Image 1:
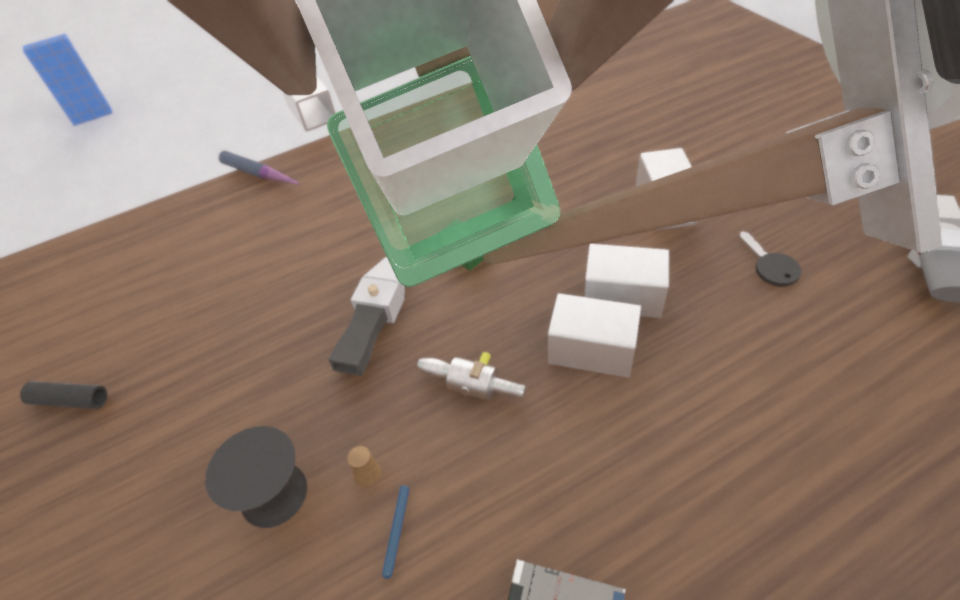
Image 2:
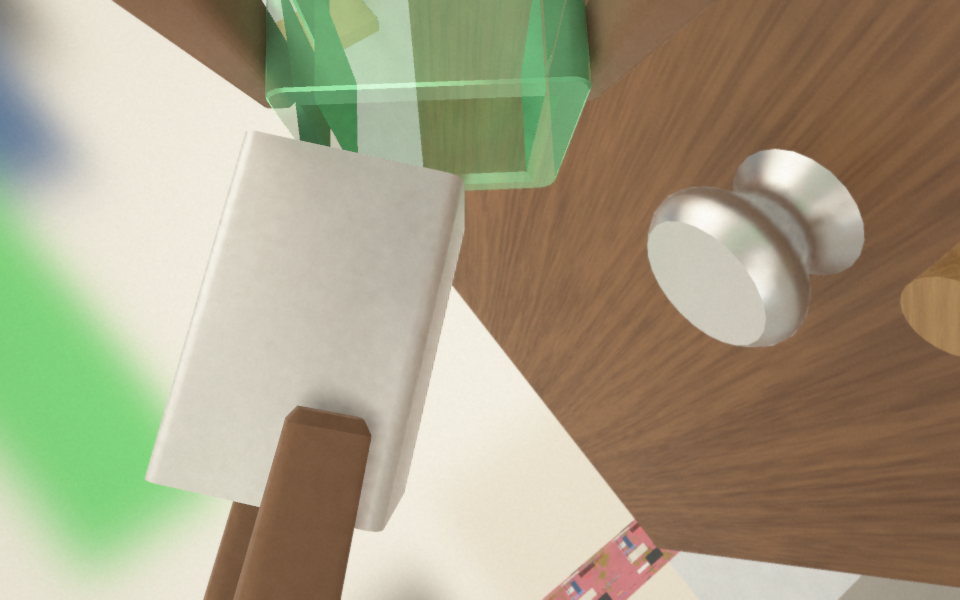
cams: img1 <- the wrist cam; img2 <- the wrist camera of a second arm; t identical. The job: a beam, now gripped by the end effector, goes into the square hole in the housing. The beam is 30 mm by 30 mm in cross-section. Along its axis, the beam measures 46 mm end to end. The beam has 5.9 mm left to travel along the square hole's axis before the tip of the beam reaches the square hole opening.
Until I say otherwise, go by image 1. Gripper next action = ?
Swing the beam's tail end 5.9° right and 13.7° down in the image, pivoting on its tip. Shift the beam 3.8 mm right and 10.0 mm down in the image. Then guide it straight in.
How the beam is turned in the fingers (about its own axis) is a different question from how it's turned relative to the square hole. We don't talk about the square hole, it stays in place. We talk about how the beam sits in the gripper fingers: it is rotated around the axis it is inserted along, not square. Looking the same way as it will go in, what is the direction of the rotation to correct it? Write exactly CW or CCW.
CW
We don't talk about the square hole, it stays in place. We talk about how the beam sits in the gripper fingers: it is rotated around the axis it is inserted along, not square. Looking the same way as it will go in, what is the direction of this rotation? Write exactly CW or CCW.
CCW
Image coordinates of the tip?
(435, 124)
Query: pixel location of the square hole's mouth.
(449, 171)
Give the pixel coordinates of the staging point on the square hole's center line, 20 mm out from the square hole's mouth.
(463, 177)
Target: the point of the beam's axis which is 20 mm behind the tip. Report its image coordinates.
(434, 95)
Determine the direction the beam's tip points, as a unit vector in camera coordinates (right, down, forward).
[-0.06, -0.01, 1.00]
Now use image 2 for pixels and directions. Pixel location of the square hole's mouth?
(437, 150)
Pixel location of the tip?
(369, 188)
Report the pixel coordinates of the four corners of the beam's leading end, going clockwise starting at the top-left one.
(240, 127), (464, 176), (464, 232), (301, 196)
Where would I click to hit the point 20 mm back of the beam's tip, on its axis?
(337, 313)
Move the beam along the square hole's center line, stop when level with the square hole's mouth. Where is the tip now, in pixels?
(369, 152)
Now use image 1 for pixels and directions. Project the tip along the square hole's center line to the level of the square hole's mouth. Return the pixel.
(432, 125)
